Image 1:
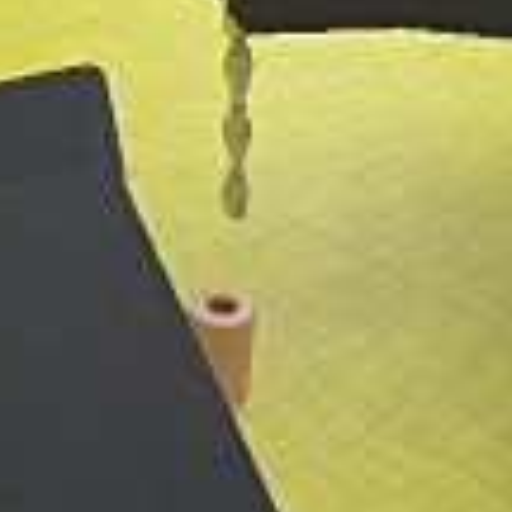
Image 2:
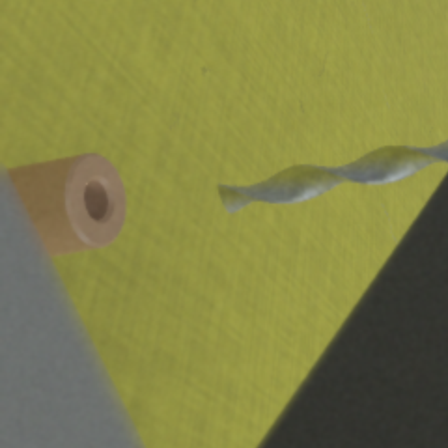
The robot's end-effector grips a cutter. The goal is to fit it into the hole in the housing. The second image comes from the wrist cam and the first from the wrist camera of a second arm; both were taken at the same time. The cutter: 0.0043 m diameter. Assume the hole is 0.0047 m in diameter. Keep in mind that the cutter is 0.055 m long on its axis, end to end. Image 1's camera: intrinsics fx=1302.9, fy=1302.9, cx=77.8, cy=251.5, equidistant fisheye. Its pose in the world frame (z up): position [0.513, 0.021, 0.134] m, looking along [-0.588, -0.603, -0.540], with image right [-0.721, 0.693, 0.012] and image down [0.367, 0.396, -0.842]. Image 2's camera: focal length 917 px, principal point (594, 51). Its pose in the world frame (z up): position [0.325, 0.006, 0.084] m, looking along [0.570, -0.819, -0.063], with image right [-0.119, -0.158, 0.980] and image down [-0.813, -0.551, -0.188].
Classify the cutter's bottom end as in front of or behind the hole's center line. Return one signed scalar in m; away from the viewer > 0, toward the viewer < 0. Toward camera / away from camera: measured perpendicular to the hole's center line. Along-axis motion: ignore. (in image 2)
0.000

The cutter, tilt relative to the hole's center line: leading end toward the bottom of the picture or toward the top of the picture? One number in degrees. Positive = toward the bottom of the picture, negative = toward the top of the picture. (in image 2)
1

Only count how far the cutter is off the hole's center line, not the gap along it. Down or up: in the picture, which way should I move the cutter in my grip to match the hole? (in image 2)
up

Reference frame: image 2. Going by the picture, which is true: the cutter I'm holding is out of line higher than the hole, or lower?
lower
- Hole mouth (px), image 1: (222, 305)
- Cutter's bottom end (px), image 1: (234, 214)
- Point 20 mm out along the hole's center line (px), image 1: (231, 195)
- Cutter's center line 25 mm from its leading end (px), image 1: (237, 67)
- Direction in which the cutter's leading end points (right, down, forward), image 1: [0.04, 0.83, 0.55]
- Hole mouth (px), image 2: (99, 199)
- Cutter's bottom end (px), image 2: (225, 198)
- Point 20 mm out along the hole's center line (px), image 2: (262, 168)
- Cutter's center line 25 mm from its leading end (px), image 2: (435, 154)
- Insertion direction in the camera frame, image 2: [-0.98, 0.19, 0.06]
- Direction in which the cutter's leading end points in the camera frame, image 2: [-0.98, 0.21, 0.02]
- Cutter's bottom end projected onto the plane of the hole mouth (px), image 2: (101, 222)
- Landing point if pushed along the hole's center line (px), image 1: (226, 296)
